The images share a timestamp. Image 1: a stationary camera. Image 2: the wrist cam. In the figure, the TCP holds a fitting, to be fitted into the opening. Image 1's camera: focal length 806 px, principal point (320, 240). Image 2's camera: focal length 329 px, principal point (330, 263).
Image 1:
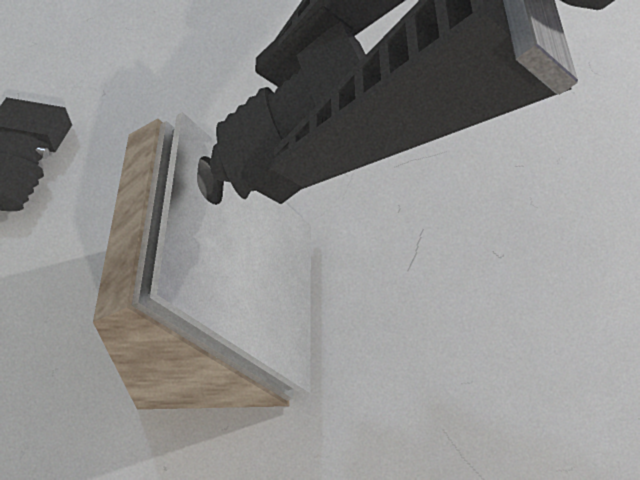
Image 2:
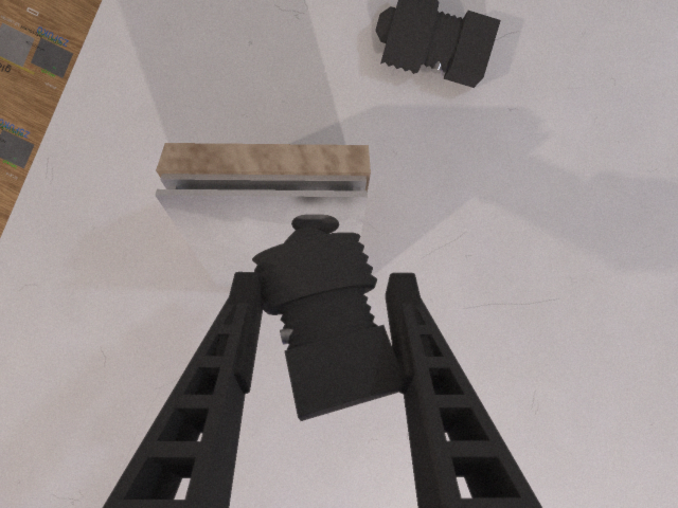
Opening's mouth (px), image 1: (210, 180)
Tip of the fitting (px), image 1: (215, 171)
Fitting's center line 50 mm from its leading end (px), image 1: (323, 86)
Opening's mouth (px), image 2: (315, 224)
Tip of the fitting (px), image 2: (303, 232)
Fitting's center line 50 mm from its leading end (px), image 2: (337, 351)
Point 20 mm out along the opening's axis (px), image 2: (314, 265)
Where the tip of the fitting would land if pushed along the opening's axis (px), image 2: (303, 215)
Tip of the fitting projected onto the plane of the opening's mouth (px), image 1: (198, 180)
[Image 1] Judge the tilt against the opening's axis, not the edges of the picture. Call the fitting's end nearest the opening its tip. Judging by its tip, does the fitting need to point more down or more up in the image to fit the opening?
up
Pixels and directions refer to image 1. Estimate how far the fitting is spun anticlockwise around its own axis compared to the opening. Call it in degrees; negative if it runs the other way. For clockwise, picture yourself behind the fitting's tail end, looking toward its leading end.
0
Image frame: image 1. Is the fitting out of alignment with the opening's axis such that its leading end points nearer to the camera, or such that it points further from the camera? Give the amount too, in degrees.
Nearer, 10°
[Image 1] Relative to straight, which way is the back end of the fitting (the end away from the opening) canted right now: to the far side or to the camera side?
Far side
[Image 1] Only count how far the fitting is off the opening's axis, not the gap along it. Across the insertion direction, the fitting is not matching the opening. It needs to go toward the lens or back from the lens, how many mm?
Back from the lens, 7.6 mm.
